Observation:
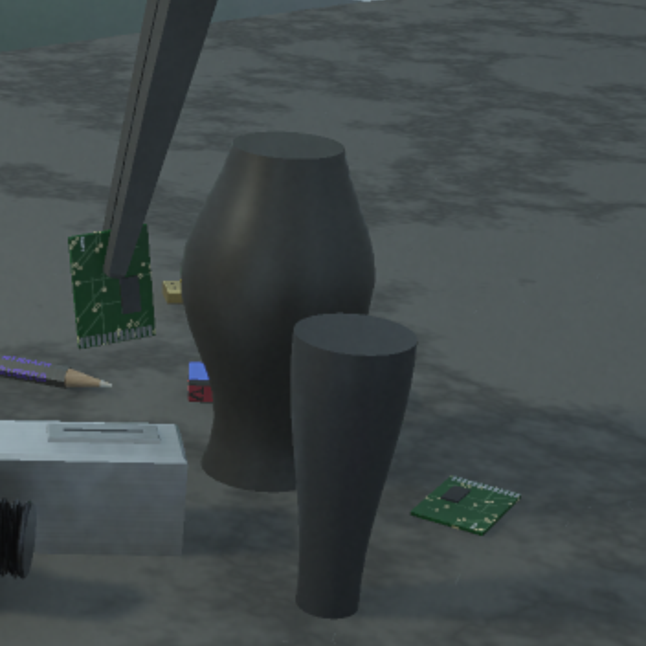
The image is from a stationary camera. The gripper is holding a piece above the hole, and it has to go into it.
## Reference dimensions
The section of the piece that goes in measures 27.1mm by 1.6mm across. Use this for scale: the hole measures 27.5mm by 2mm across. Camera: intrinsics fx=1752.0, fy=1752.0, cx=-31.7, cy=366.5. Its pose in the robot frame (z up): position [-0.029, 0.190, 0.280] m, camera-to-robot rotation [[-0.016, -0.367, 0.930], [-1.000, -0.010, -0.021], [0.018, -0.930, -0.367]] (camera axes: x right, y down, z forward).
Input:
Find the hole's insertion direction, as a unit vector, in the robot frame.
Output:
[0.00, 0.00, -1.00]
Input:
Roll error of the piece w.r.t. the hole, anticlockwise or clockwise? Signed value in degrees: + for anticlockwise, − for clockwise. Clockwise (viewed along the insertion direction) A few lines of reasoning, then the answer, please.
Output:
Across its leading end, its midline runs from [78, 348] to [155, 334]
Matched to the hole, that would run from [77, 345] to [157, 337]
So it's rolled about 13° anticlockwise
=> +13
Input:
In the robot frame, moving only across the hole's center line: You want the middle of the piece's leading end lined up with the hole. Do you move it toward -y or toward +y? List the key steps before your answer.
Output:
Move to the right ≈ -3.2 mm, along [-0.11, -0.99, 0.00]
Move further from the camera ≈ -0.1 mm, along [0.99, -0.11, 0.00]
y: -3.2 × -0.99 + -0.1 × -0.11 = 3.2 mm
=> +y
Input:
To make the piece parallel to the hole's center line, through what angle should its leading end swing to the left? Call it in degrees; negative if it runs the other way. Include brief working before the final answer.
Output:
Leading end at [117, 341]
30 mm back along its center line: [110, 257]
If it were straight, that would be at [121, 257]
The difference has a component of 11.5 px to the left
At about 3.03 px/mm, that's 11.5 / 3.03 = 3.8 mm
Its back end leans asin(3.8 / 30) = 7° that way, so its leading end points to the right
=> +7
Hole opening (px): [103, 430]
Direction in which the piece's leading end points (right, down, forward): [0.11, 0.93, 0.35]
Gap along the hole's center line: 32.8 mm
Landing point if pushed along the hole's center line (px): [112, 430]
